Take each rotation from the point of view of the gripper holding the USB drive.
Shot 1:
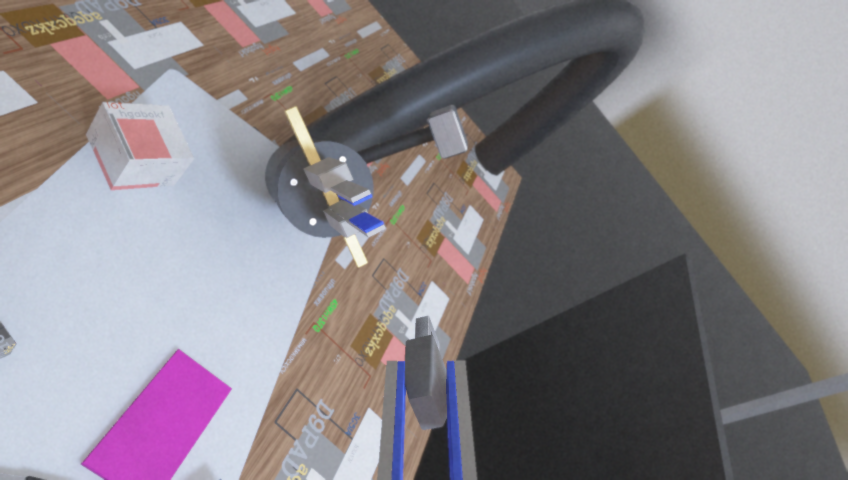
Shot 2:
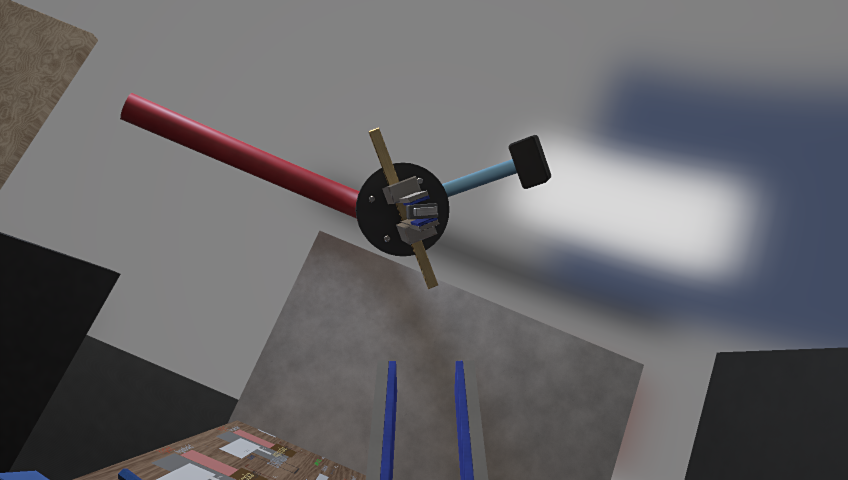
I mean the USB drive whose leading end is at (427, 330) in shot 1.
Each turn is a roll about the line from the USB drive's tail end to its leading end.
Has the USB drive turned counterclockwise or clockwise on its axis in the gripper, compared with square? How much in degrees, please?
counterclockwise, 17°
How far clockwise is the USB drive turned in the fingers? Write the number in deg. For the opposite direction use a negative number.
-17
